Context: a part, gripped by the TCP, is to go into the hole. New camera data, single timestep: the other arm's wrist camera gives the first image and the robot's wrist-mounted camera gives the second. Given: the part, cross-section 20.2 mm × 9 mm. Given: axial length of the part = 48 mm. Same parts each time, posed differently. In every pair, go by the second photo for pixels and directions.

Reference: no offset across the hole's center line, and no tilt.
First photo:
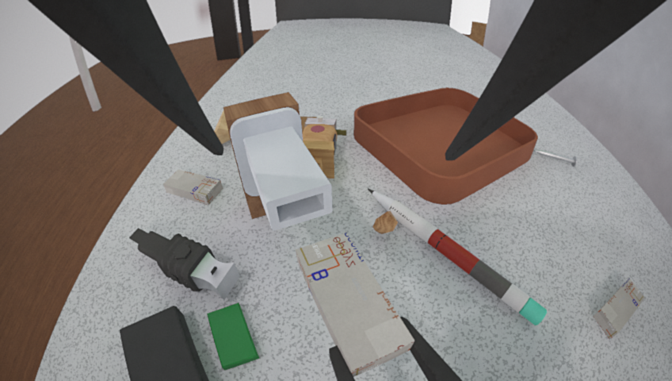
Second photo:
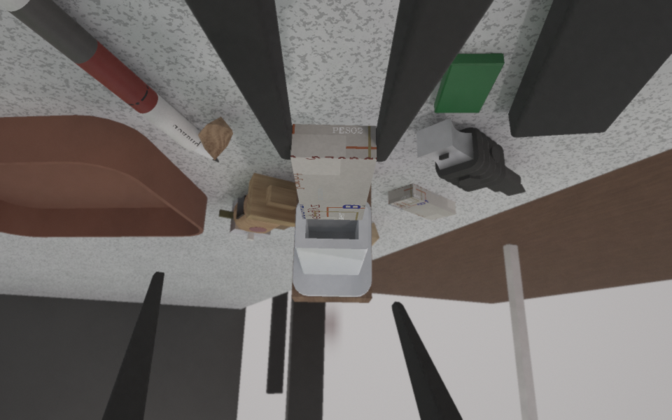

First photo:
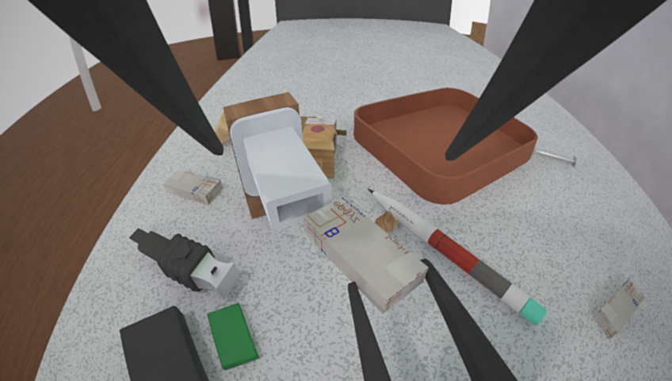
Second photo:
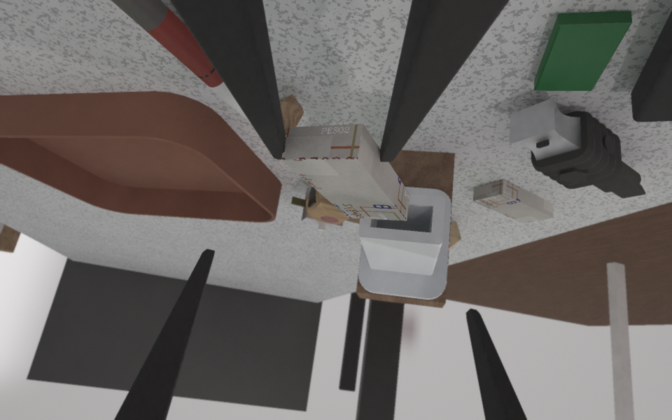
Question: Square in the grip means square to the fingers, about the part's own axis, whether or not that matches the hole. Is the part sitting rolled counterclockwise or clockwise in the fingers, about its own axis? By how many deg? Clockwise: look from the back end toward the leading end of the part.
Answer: Clockwise, 9°

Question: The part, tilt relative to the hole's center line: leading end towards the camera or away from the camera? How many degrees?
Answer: Towards, 1°

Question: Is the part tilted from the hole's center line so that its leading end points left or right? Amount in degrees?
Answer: Right, 14°

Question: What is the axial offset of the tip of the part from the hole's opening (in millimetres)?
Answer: 7 mm

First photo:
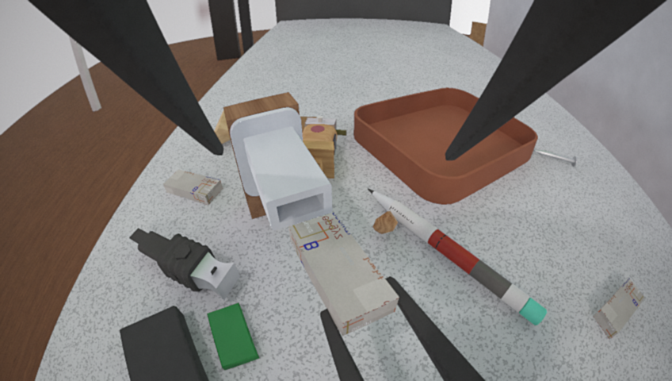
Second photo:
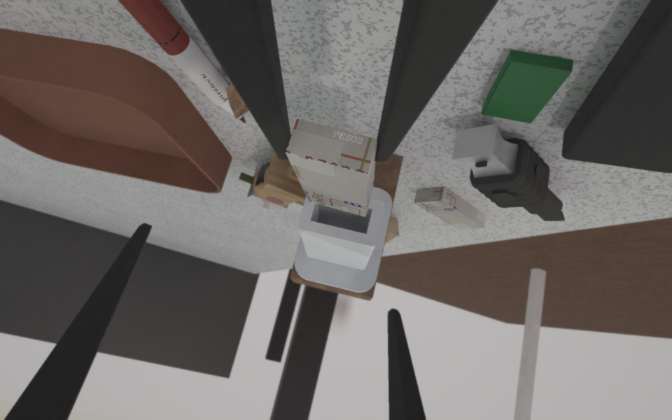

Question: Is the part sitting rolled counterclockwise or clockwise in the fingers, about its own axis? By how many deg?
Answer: Clockwise, 16°

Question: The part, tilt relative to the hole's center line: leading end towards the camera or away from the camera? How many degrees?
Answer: Away, 4°

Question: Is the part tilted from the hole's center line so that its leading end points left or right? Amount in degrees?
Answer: Right, 3°

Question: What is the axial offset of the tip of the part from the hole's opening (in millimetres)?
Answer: 9 mm

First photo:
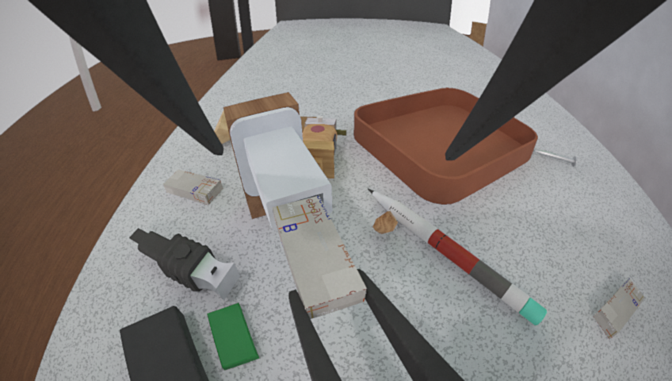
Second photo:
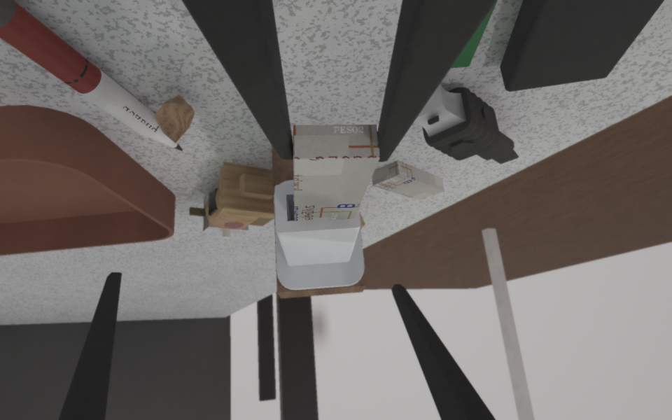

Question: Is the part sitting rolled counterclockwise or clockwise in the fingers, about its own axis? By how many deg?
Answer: Counterclockwise, 5°

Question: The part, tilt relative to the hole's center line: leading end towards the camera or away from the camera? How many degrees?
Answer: 0°

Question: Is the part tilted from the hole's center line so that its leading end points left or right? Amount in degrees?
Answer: Left, 3°

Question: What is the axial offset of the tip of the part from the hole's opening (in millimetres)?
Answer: 1 mm

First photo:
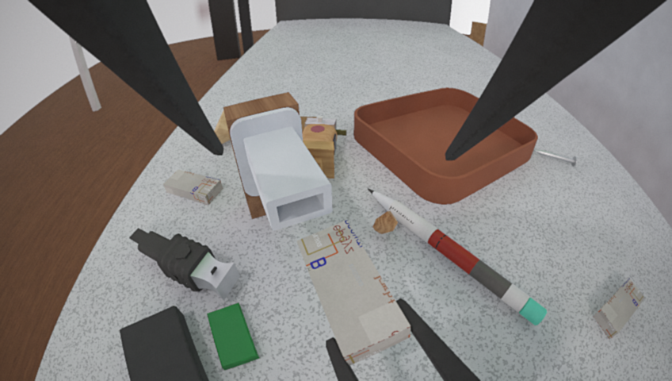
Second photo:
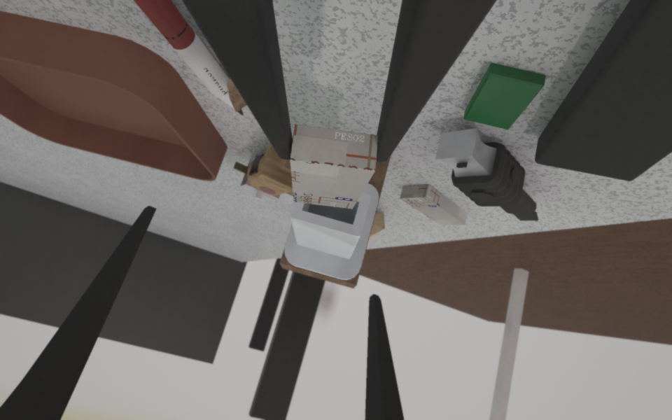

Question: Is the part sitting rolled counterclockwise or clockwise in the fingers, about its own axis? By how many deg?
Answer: Clockwise, 5°

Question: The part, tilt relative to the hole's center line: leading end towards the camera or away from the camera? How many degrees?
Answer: Away, 4°

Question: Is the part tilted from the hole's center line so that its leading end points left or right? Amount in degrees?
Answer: Left, 2°

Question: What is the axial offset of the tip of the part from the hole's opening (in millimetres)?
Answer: 21 mm

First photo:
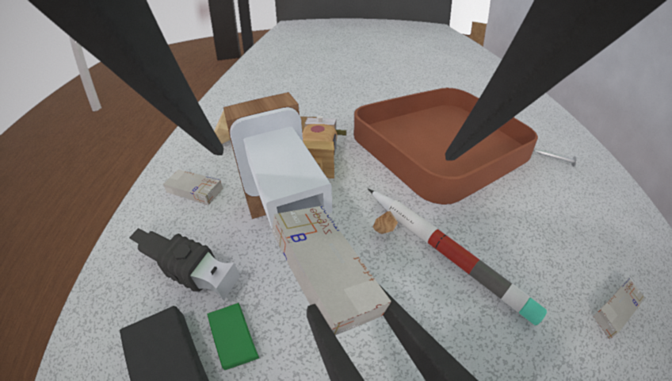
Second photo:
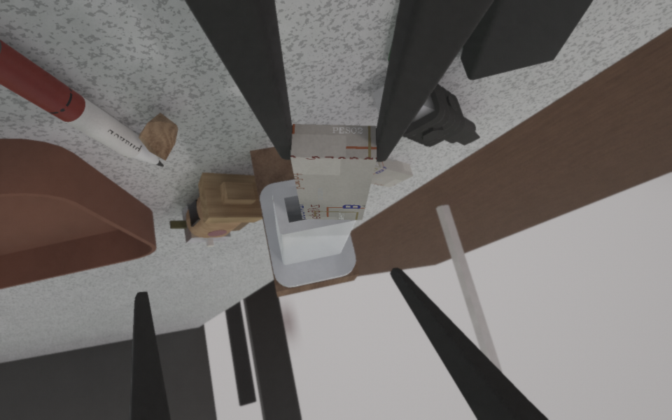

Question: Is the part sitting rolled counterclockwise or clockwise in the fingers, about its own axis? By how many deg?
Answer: 0°

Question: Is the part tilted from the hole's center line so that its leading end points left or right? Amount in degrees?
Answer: Right, 5°

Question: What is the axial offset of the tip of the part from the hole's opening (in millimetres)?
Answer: 10 mm
